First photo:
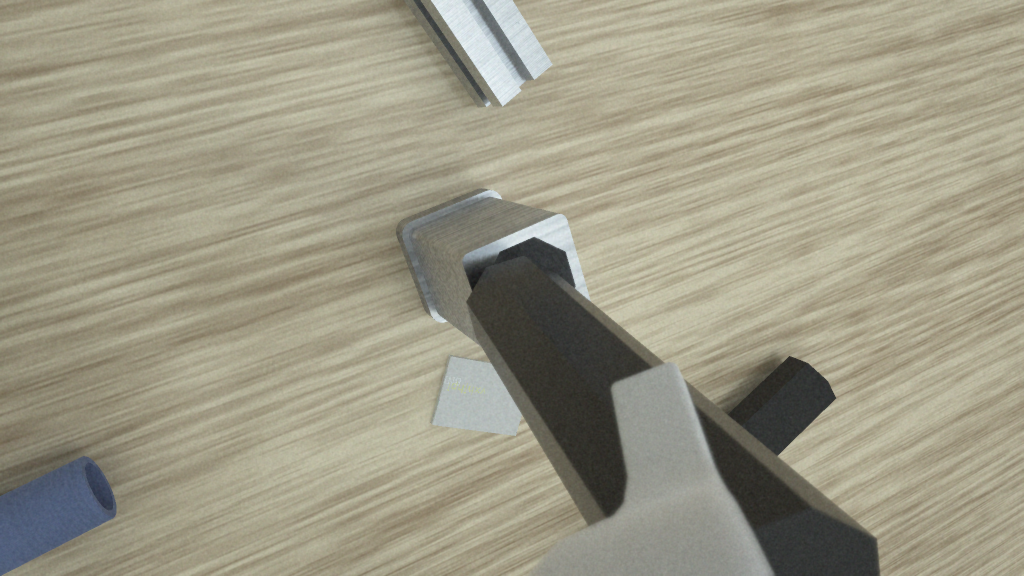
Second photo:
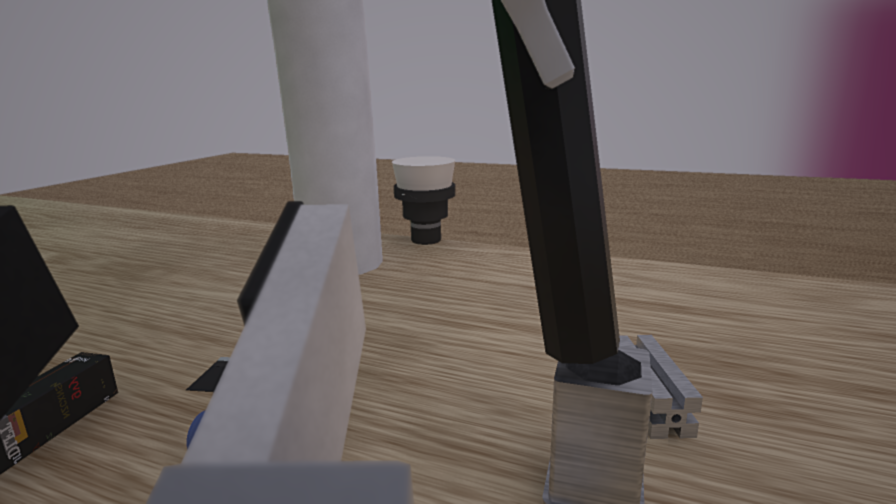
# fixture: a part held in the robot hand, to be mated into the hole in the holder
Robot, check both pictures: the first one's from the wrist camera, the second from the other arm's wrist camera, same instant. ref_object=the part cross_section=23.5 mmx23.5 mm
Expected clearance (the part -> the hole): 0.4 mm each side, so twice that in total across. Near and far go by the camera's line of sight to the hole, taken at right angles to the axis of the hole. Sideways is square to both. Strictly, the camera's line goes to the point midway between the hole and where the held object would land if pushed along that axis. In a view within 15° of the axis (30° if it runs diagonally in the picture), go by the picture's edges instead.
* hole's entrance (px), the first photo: (530, 287)
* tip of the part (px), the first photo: (516, 305)
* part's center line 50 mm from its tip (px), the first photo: (583, 384)
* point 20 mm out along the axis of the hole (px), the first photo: (567, 304)
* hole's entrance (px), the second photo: (603, 364)
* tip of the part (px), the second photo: (582, 346)
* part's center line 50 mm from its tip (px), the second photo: (563, 203)
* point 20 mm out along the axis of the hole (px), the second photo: (607, 310)
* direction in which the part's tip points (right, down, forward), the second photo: [0.18, 0.95, 0.25]
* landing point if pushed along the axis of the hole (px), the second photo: (581, 362)
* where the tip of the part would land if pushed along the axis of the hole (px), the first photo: (506, 300)
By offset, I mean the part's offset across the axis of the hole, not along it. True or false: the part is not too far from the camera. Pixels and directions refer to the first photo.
True
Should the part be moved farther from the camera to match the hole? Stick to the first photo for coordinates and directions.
Yes
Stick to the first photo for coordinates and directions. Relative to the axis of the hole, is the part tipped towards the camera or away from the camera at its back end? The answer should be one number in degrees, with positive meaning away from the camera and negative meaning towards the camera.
-7
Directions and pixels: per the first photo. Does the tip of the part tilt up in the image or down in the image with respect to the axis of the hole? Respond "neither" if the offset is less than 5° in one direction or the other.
up
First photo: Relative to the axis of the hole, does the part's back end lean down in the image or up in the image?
down
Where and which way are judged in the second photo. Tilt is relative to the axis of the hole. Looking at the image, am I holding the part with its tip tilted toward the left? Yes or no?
No
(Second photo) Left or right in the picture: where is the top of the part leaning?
Left
